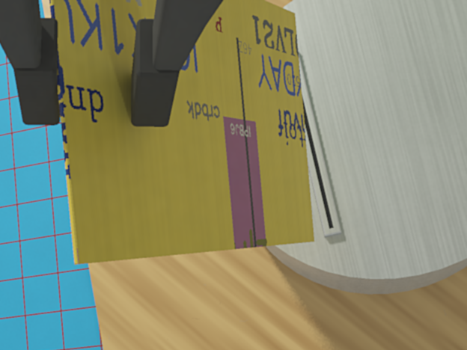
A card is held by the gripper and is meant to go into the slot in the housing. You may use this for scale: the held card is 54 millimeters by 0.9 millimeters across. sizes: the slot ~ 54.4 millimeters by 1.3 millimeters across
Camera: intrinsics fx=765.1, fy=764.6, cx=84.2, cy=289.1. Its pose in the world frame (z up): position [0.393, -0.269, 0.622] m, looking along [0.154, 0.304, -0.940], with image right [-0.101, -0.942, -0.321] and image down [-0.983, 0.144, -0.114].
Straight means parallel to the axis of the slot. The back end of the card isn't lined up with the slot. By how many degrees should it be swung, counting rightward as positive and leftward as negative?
+23°

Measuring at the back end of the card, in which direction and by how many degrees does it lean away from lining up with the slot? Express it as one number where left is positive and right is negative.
+23°

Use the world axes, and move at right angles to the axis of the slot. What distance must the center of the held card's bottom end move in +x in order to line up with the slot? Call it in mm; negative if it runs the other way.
11

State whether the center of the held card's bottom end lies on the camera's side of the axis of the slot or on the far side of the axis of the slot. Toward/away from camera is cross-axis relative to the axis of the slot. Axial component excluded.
camera's side

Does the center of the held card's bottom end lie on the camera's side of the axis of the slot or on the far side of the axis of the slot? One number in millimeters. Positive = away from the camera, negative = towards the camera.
-11

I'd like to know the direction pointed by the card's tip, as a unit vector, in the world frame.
[0.14, -0.39, -0.91]

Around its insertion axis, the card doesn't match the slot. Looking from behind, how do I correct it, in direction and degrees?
Counter-clockwise by 10°

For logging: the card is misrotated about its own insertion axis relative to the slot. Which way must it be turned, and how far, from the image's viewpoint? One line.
counterclockwise 10 degrees

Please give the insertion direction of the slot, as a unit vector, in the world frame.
[0.00, 0.00, -1.00]

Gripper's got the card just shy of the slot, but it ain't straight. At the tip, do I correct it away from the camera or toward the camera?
Toward

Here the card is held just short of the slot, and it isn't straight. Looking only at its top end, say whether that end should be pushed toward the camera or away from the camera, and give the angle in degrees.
Away from the camera, 8°

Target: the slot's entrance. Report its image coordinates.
(310, 139)

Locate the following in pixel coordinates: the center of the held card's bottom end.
(303, 128)

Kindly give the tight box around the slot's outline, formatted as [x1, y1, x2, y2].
[289, 57, 332, 225]

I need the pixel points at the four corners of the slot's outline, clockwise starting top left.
(289, 58), (293, 57), (332, 224), (328, 225)

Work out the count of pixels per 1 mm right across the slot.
3.6

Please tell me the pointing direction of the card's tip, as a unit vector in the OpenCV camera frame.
[0.65, -0.09, 0.76]

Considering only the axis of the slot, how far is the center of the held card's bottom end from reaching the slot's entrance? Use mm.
44 mm

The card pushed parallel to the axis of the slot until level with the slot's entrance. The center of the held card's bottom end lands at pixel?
(311, 175)

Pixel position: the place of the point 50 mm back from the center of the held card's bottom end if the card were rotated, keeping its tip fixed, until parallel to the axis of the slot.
(288, 39)
